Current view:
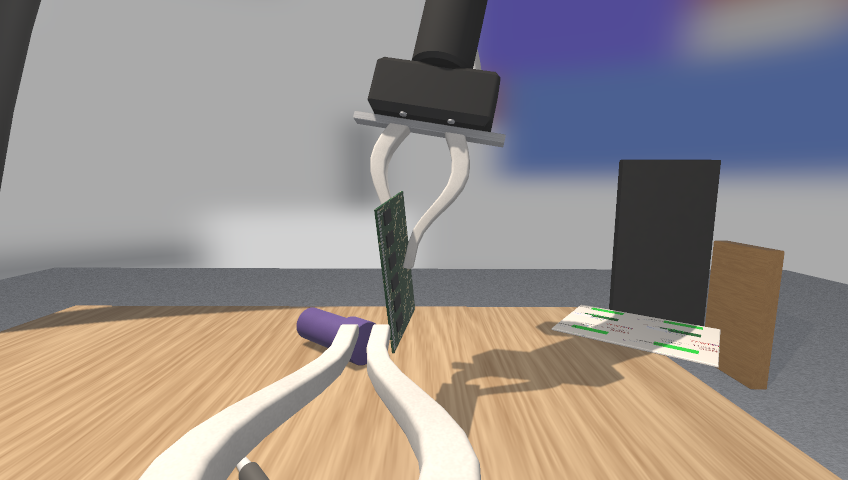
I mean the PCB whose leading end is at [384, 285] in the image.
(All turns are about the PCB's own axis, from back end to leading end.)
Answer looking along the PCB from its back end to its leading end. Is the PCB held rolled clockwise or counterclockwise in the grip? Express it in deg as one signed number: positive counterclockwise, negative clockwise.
-14
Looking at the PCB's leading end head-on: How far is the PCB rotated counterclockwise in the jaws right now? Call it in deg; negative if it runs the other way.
+14
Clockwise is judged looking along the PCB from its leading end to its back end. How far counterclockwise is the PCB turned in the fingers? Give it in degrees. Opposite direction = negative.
+14
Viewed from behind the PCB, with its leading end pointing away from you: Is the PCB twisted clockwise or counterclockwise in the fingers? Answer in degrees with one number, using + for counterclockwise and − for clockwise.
-14
